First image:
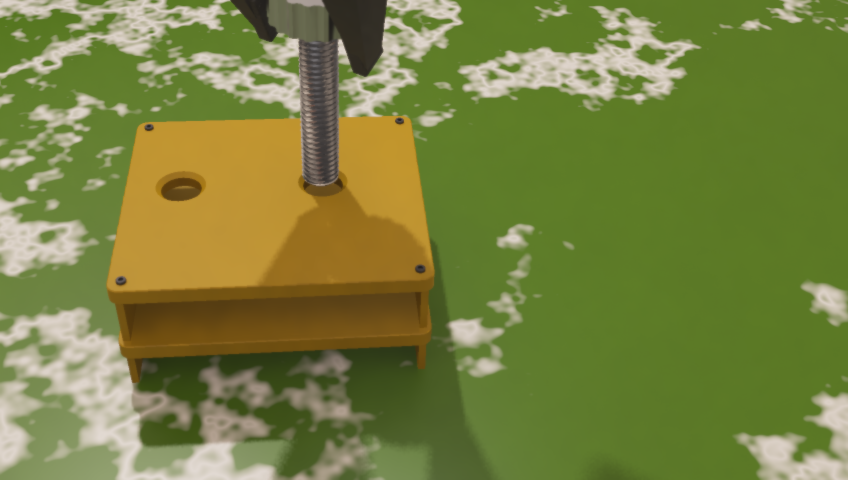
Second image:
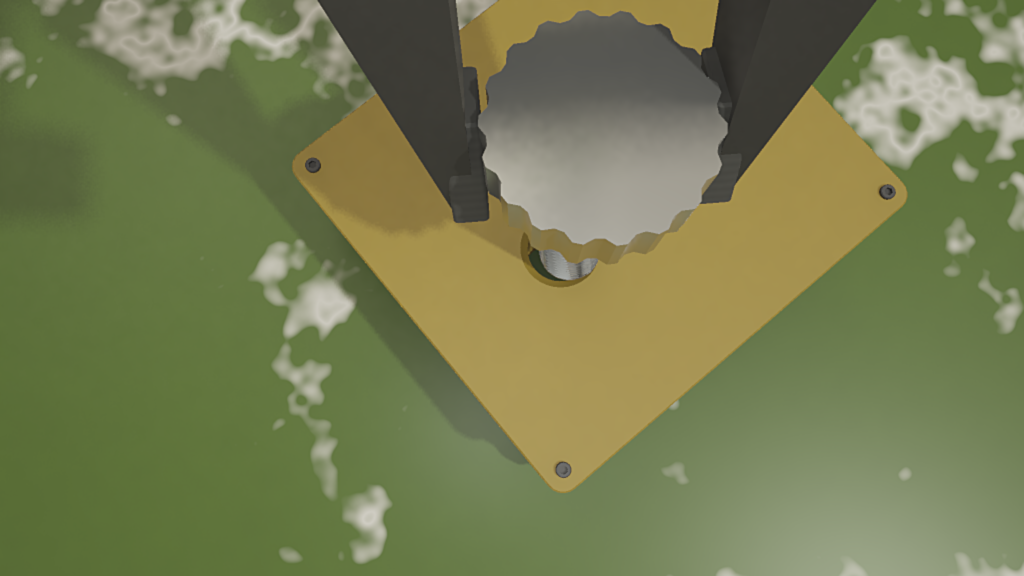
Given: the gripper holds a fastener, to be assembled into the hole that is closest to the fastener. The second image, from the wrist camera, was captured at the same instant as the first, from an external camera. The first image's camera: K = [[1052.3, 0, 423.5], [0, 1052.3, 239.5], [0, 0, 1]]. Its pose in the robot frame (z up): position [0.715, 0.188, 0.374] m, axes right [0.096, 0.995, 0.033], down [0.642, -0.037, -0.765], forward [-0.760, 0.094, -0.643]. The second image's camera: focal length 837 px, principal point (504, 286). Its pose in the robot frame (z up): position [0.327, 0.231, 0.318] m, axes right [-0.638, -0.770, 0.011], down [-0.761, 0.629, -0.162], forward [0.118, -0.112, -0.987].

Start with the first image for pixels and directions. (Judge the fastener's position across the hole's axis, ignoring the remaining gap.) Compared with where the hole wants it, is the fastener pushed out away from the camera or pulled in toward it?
Pushed out
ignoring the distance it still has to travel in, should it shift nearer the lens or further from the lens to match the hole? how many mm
nearer the lens, 2.3 mm
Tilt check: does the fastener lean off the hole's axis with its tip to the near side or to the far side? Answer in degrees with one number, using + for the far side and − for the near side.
2
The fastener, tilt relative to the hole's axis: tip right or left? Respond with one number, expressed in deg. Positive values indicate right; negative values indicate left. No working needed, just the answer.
-1
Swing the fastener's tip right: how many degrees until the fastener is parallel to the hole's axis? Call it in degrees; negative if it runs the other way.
1
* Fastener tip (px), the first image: (320, 175)
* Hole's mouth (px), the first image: (322, 181)
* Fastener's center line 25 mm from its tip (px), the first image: (319, 128)
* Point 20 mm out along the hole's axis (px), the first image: (321, 143)
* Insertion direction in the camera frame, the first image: [-0.03, 0.77, 0.64]
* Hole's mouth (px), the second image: (560, 248)
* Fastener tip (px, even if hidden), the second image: (568, 251)
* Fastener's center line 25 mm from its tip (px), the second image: (574, 228)
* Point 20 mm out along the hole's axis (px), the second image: (566, 230)
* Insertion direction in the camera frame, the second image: [-0.01, 0.16, 0.99]
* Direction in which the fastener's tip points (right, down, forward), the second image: [0.02, 0.17, 0.98]
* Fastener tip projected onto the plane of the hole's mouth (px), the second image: (568, 252)
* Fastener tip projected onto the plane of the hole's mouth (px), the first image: (320, 178)
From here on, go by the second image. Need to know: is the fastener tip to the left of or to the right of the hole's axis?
Right
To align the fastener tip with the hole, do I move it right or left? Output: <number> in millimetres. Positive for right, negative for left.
-2.1
